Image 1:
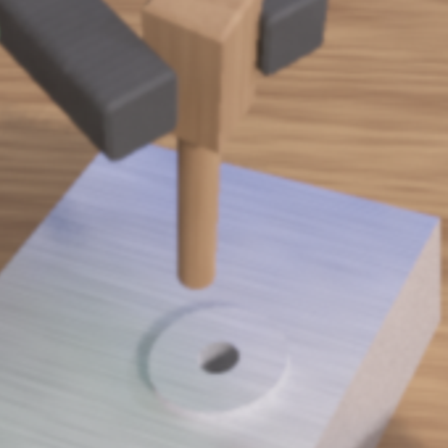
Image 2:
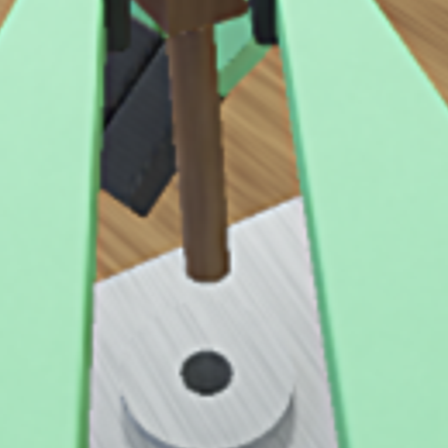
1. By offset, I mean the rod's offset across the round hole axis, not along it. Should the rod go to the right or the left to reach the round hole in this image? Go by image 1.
The right

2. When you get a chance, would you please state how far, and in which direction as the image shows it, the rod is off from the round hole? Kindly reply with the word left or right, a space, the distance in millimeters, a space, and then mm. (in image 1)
left 0.8 mm

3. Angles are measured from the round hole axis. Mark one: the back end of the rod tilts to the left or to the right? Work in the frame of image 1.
right

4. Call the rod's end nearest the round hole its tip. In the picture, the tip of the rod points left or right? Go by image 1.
left

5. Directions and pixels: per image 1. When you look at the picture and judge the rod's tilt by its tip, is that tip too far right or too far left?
The tip is too far left.

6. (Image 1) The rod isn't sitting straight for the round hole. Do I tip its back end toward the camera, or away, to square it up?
Away

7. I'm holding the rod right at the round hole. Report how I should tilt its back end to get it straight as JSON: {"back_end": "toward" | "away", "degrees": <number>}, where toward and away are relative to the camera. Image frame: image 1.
{"back_end": "away", "degrees": 12}
